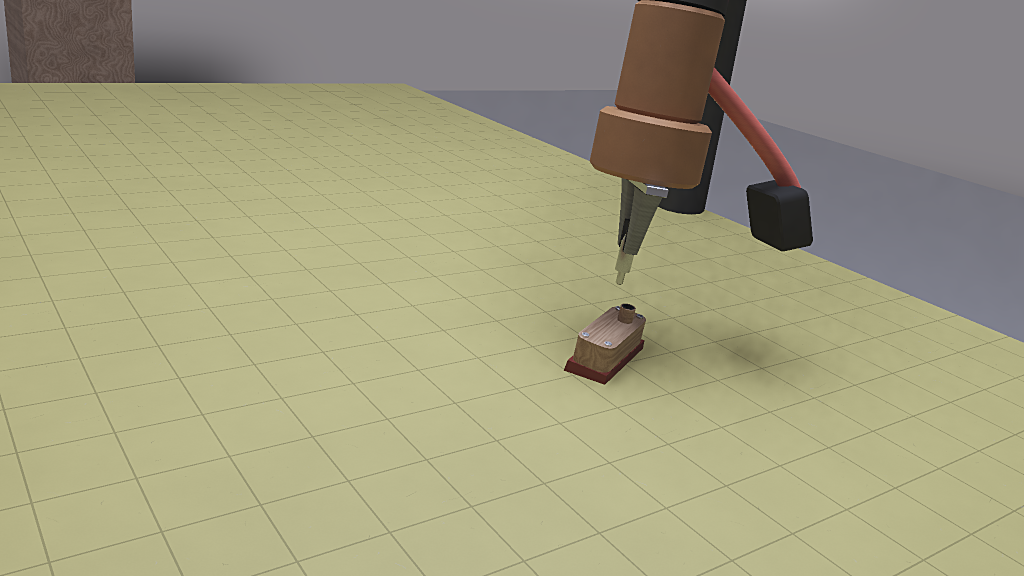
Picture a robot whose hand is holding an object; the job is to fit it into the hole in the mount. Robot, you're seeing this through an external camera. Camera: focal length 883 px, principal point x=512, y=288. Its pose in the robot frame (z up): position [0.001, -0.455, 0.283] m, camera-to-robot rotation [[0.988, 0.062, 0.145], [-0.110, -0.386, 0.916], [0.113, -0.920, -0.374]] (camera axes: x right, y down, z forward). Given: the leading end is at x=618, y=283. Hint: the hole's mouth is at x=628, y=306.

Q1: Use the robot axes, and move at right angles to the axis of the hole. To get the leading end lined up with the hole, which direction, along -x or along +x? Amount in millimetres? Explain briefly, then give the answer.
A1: Move right ≈ 10.7 mm, along [0.95, -0.31, -0.07]
Move farther from the camera ≈ -6.0 mm, along [0.31, 0.95, 0.02]
x: 10.7 × 0.95 + -6.0 × 0.31 = 8.3 mm
So: +x, 8.3 mm
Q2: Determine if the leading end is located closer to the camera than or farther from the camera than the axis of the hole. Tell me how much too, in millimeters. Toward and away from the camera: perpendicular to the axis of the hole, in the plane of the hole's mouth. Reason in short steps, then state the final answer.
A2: Leading end at x=618, y=283, hole at x=628, y=306
Gap along the axis ≈ 13.6 mm
Pushed straight in, it lands at x=614, y=300
Its miss has a component of 3.2 px farther from the camera
Scale that way ≈ 0.54 px/mm
Offset = 3.2 / 0.54 = 5.9 mm
So: farther, 5.9 mm
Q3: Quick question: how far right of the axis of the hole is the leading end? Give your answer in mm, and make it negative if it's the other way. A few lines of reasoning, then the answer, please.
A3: Leading end at x=618, y=283, hole at x=628, y=306
Gap along the axis ≈ 13.6 mm
Pushed straight in, it lands at x=614, y=300
Its miss has a component of 14.6 px left
Scale that way ≈ 1.37 px/mm
Offset = 14.6 / 1.37 = 10.7 mm
So: -10.7
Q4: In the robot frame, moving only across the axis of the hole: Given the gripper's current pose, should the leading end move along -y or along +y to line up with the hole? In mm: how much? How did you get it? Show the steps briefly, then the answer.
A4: Move right ≈ 10.7 mm, along [0.95, -0.31, -0.07]
Move farther from the camera ≈ -6.0 mm, along [0.31, 0.95, 0.02]
y: 10.7 × -0.31 + -6.0 × 0.95 = -9.0 mm
So: -y, 9.0 mm
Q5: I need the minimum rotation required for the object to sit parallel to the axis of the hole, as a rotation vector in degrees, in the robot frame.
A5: [1, 0, 0]
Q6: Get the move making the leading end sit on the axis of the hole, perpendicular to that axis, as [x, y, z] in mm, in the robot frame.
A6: [8.2, -9.1, -0.8]
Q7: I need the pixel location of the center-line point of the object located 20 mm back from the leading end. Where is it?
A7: x=625, y=258
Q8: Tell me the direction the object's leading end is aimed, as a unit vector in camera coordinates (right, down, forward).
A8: [-0.18, 0.91, 0.38]
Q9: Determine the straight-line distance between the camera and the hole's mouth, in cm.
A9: 65.2 cm
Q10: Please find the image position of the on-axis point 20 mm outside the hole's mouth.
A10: x=634, y=282
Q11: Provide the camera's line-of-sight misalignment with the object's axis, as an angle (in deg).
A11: 69 deg
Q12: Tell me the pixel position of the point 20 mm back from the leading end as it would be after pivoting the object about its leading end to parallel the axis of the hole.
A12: x=625, y=258
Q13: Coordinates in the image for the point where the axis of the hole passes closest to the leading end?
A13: x=632, y=290
